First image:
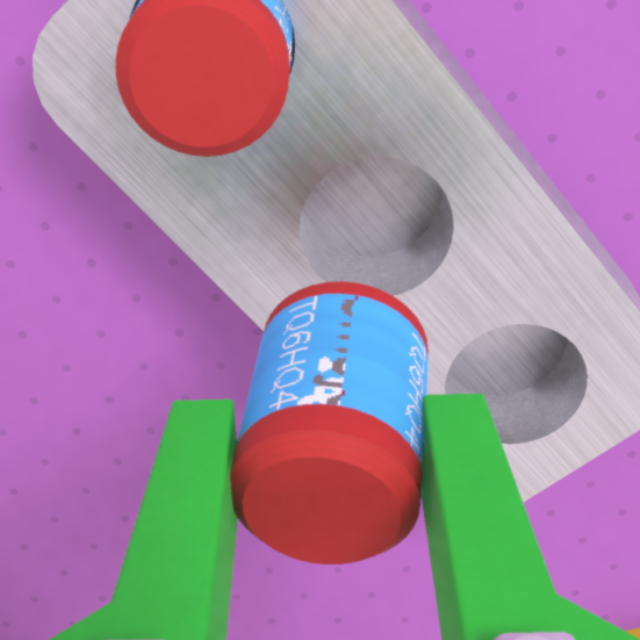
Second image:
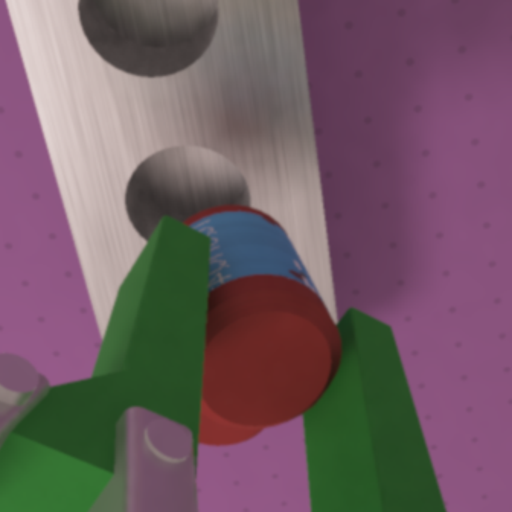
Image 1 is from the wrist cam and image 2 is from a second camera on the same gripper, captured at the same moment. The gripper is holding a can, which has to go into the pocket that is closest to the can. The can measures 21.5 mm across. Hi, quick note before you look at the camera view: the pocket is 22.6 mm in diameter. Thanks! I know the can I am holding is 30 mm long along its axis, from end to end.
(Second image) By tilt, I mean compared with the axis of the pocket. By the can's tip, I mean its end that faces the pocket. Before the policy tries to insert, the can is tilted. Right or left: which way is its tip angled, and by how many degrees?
Left, 10.4 degrees
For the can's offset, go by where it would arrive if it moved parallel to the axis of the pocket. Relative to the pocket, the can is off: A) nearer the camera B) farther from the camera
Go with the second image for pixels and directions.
A
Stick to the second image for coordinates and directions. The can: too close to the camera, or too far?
Too close
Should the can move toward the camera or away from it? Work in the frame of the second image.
away
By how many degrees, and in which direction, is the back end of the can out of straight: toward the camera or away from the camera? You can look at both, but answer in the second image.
5.7°, toward the camera
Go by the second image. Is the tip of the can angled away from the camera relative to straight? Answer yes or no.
yes
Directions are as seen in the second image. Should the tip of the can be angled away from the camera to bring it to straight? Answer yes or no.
no
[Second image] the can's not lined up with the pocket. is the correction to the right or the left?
to the left
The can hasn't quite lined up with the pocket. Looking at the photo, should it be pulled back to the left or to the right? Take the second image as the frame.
It should be pulled back to the left.
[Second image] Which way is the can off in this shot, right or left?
It's off to the right.
